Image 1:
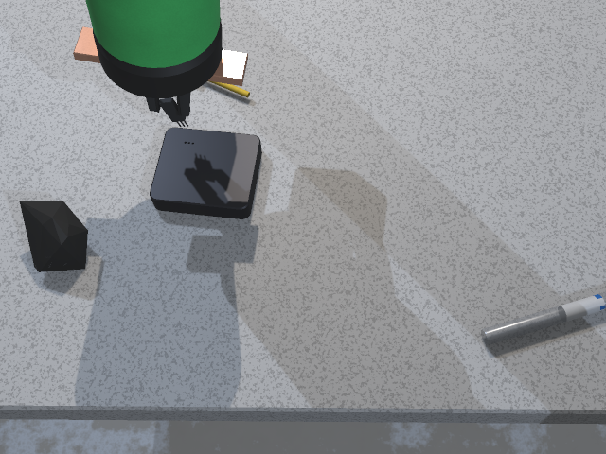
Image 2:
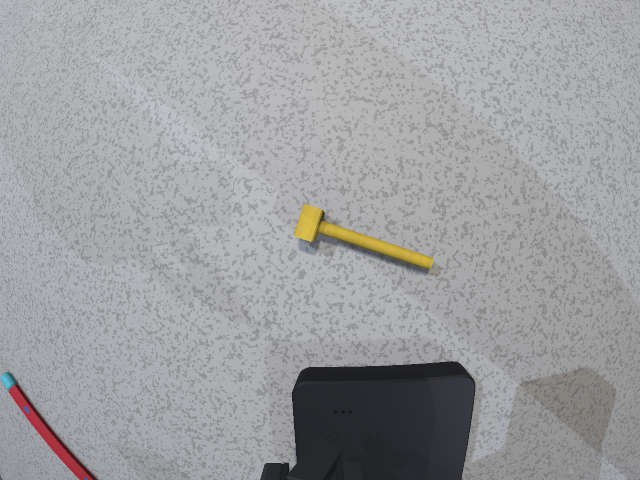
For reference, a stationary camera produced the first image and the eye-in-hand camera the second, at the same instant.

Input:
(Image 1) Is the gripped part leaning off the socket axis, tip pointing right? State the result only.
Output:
yes

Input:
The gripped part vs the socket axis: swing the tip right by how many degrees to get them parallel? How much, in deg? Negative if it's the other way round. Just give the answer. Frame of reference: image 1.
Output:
-14.5

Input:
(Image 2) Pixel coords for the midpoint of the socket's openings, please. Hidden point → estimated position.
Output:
(343, 412)

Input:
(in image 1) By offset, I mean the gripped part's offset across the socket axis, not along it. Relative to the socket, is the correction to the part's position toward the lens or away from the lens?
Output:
Toward the lens

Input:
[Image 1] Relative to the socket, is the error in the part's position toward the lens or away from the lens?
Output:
Away from the lens

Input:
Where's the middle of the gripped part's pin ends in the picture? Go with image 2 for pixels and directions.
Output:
(339, 433)

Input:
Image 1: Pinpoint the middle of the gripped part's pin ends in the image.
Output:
(184, 126)

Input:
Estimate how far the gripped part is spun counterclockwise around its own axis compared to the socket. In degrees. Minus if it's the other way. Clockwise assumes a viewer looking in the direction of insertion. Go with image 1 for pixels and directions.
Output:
0.0

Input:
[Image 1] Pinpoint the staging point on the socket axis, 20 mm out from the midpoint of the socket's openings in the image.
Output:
(183, 125)

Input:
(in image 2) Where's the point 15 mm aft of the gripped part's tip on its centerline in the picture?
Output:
(320, 460)

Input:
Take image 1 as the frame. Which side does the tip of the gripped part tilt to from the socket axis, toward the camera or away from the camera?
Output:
toward

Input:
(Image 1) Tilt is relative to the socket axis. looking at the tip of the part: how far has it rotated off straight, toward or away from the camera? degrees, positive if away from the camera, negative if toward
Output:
-7.5°

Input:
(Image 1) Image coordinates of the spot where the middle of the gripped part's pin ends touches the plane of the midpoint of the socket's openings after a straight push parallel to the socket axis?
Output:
(188, 140)

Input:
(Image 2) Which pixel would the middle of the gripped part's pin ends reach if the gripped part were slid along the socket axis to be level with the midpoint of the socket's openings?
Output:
(341, 408)

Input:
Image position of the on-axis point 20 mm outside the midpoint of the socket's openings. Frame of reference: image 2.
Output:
(341, 445)

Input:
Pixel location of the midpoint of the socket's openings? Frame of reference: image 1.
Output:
(189, 142)

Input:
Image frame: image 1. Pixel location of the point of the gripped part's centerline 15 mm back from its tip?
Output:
(173, 111)

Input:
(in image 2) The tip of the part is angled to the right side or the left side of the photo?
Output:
It is angled to the right side.
